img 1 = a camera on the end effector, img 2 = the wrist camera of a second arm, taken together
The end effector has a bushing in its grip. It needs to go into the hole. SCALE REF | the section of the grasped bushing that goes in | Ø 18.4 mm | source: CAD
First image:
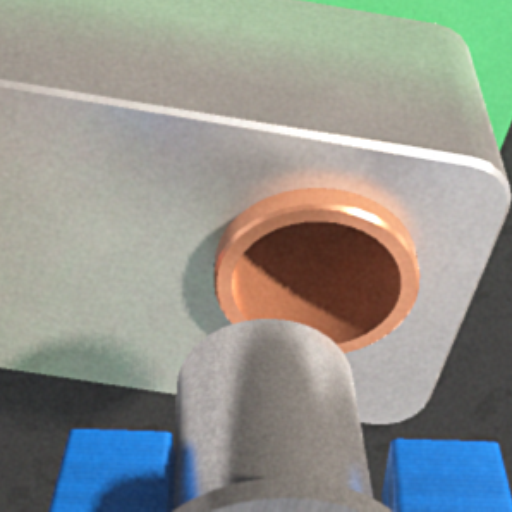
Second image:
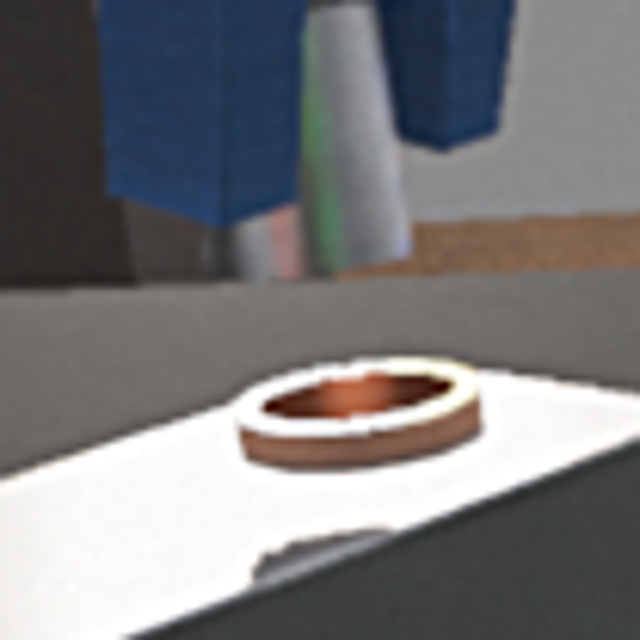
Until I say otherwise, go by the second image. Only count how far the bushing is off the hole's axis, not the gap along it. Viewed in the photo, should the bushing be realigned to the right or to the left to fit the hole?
Right
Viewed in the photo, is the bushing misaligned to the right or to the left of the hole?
Left
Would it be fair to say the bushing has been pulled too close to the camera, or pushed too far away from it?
pulled
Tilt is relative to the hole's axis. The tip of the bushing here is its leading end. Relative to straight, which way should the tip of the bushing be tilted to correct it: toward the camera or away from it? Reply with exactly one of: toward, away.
away
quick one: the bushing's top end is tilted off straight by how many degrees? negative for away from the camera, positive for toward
-5°
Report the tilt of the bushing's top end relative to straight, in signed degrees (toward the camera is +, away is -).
-5°
